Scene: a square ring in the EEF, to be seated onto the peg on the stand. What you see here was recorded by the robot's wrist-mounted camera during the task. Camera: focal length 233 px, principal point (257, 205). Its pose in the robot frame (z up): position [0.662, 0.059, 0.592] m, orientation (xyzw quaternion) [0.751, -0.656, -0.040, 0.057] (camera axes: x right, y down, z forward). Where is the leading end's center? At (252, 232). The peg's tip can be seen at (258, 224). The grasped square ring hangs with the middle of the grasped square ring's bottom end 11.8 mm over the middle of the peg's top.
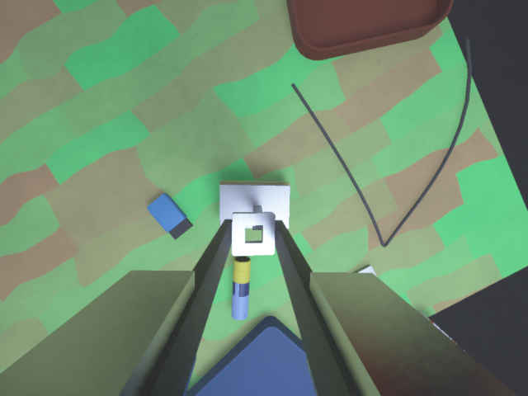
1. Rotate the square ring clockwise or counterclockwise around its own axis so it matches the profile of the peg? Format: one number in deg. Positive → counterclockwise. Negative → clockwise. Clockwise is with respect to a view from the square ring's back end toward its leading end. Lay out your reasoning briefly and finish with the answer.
Across its leading end, its midline runs from (232, 232) to (272, 231)
Matched to the peg, that would run from (232, 232) to (272, 231)
So it's rolled about 0°
Answer: 0
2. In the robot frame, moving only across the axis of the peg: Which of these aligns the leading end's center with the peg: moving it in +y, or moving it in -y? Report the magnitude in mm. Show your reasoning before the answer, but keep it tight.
Move right ≈ 3.6 mm, along [0.13, -0.99, 0.00]
Move down in the image ≈ -2.0 mm, along [-0.99, -0.13, 0.00]
y: 3.6 × -0.99 + -2.0 × -0.13 = -3.3 mm
Answer: 3.3 mm -y
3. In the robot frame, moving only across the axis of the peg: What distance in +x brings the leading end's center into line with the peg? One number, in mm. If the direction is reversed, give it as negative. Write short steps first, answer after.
Move right ≈ 3.6 mm, along [0.13, -0.99, 0.00]
Move down in the image ≈ -2.0 mm, along [-0.99, -0.13, 0.00]
x: 3.6 × 0.13 + -2.0 × -0.99 = 2.4 mm
Answer: 2.4
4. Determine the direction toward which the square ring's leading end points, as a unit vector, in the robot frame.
[-0.01, 0.13, -0.99]
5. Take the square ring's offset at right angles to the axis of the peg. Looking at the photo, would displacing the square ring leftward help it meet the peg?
No
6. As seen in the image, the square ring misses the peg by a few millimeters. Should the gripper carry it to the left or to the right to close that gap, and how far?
To the right, 3.6 mm
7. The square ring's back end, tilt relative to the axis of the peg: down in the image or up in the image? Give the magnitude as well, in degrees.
Unclear from this view: somewhere between 17° up and 11° down. A closer look or another angle would help.
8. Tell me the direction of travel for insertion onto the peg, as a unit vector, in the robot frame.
[0.00, 0.00, -1.00]
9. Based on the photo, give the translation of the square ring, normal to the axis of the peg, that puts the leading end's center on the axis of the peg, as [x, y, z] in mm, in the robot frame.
[2.5, -3.3, 0.0]
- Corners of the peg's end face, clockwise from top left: (252, 218), (264, 218), (264, 230), (252, 230)
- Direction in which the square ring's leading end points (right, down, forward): [-0.15, -0.14, 0.98]
